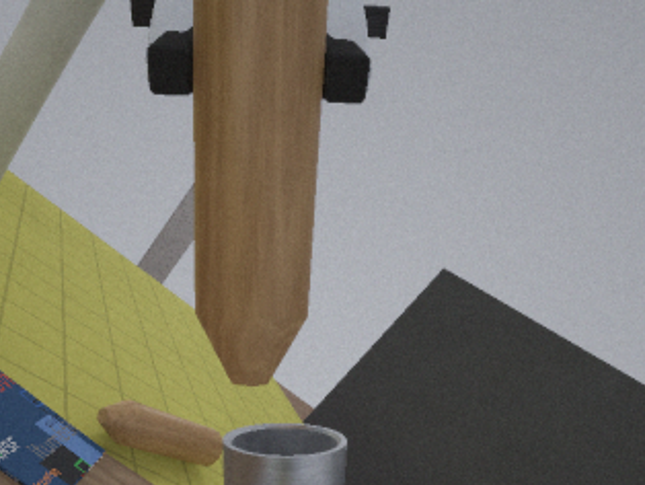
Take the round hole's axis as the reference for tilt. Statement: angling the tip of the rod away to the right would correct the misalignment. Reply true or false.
true

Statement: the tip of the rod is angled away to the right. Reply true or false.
false

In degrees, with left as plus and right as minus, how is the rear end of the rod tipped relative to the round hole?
-2°

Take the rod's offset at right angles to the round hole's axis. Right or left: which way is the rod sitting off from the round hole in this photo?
left

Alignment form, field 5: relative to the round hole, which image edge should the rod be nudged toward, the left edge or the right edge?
Right edge
